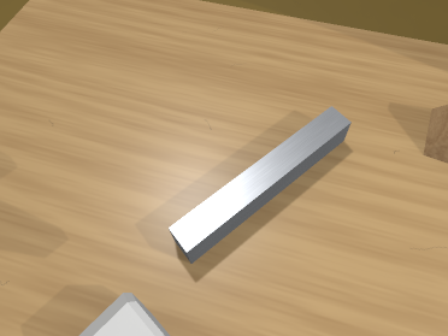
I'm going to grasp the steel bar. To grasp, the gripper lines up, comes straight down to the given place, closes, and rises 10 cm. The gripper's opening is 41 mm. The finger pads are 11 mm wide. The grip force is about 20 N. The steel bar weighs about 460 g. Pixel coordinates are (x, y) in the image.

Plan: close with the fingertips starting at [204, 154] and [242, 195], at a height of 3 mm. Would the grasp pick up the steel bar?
No.
